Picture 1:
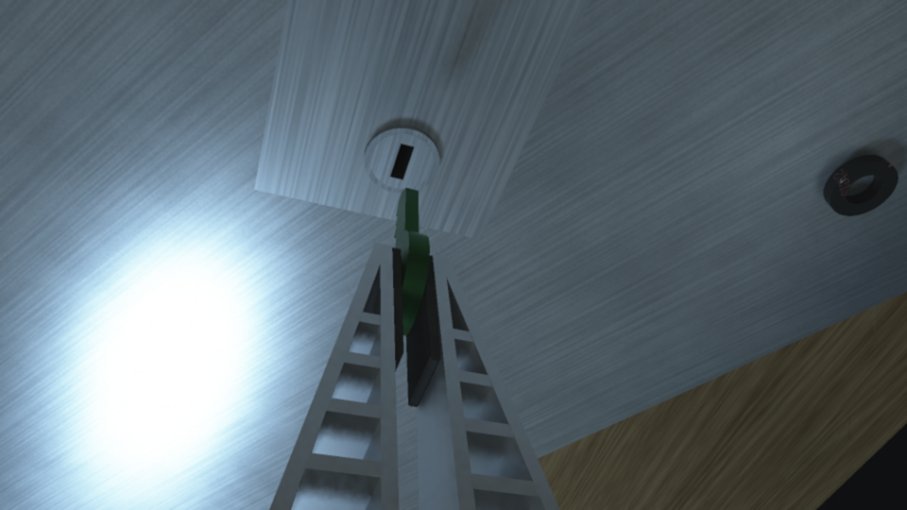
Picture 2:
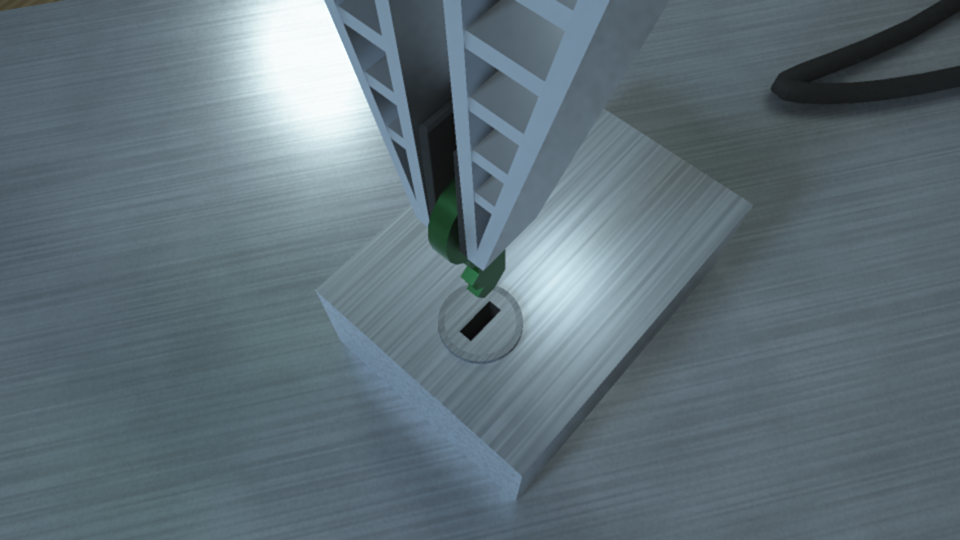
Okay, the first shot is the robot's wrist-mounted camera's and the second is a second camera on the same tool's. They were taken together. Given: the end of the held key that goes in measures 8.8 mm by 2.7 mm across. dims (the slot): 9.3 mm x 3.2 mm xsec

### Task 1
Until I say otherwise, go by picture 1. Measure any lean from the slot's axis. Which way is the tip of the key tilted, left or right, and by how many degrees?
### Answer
Right, 2 degrees
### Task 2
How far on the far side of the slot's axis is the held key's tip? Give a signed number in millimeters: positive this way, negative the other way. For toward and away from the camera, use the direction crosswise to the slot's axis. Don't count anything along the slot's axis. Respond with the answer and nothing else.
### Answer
-0.3
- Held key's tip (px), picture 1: (406, 197)
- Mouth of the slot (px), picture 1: (401, 161)
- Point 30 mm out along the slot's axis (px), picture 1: (404, 242)
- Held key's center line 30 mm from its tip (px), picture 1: (404, 292)
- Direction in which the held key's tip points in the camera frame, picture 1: [-0.03, -0.63, 0.77]
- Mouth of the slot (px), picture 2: (480, 320)
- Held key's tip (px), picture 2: (484, 288)
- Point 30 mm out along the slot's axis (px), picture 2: (479, 250)
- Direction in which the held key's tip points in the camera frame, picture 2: [0.05, 0.47, 0.88]
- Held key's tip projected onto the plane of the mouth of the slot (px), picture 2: (484, 320)
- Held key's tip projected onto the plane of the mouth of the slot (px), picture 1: (404, 160)
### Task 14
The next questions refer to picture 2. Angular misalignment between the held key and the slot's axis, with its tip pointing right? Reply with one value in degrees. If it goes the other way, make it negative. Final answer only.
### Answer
2
